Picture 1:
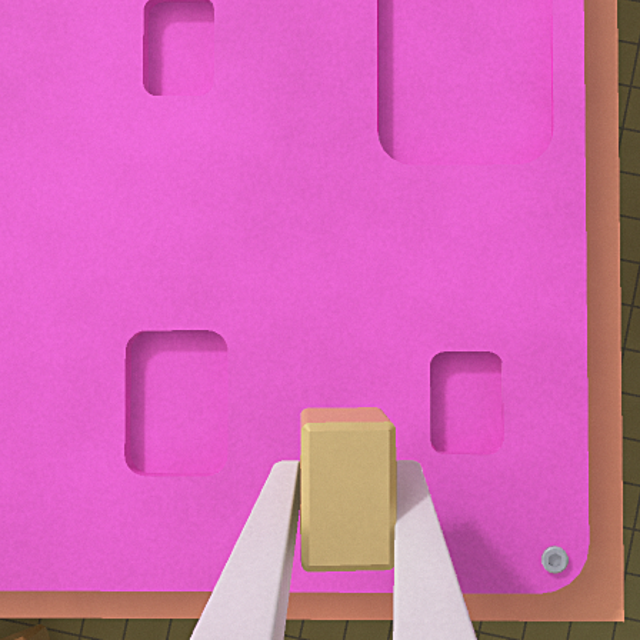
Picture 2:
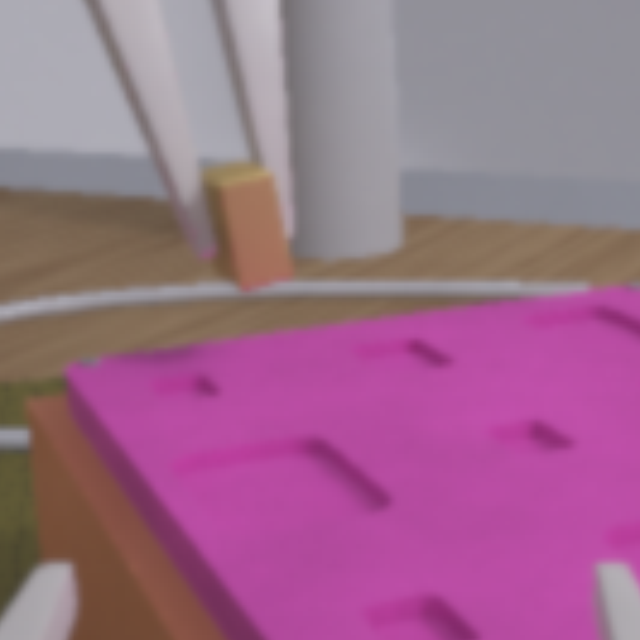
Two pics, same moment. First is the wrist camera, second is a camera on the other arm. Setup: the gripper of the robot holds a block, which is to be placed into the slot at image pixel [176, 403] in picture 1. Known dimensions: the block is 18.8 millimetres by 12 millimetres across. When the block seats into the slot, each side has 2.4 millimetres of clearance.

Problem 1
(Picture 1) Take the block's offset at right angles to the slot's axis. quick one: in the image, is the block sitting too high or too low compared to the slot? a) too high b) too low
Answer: b
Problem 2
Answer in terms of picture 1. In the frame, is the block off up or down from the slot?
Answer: down
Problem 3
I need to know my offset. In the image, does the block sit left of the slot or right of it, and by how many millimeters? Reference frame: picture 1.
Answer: Right of it, 28.7 mm
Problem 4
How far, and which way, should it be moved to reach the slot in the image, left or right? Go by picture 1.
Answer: 28.7 mm left
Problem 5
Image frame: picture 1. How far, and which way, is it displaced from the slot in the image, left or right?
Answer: 28.7 mm right
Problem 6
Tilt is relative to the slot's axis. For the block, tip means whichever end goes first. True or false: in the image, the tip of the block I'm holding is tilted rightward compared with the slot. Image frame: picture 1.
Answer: False
